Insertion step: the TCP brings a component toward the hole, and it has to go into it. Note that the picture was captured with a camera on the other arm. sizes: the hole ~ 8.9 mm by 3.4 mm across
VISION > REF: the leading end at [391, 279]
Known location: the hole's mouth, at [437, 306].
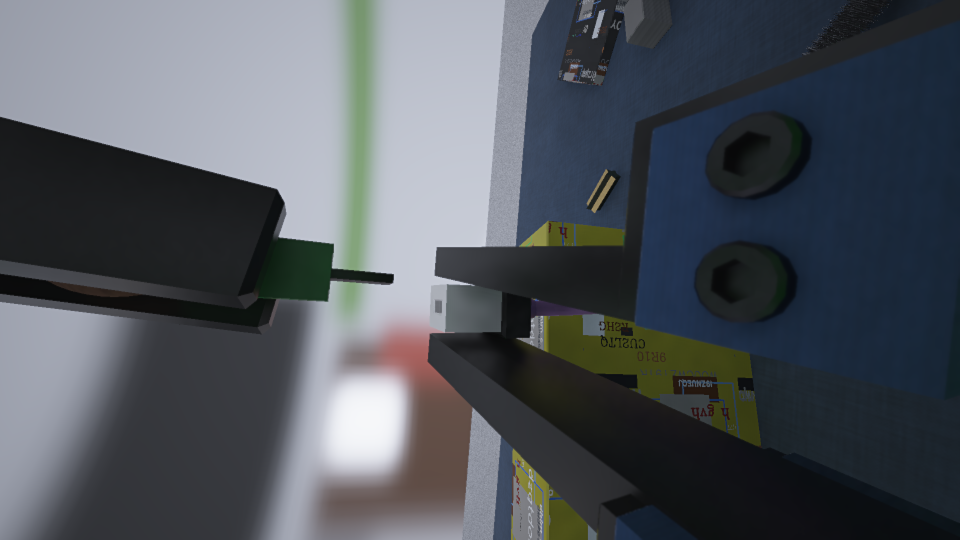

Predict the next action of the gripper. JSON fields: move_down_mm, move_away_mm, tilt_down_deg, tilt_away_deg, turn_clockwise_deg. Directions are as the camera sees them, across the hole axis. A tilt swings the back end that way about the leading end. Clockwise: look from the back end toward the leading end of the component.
{"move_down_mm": 6.8, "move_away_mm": 1.8, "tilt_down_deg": 2, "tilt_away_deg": 2, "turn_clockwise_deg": 3}
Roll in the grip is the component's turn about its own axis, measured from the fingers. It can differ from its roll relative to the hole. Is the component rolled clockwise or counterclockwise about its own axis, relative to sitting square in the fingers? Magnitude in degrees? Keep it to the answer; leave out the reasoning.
16 deg clockwise
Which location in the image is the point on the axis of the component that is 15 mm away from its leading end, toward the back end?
[328, 274]
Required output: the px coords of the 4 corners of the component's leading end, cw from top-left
[389, 276], [394, 273], [393, 283], [388, 285]
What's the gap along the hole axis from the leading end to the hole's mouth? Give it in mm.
12.9 mm
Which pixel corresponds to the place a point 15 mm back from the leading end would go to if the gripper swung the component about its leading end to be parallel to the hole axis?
[327, 277]
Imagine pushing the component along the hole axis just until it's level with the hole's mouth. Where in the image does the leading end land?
[440, 282]
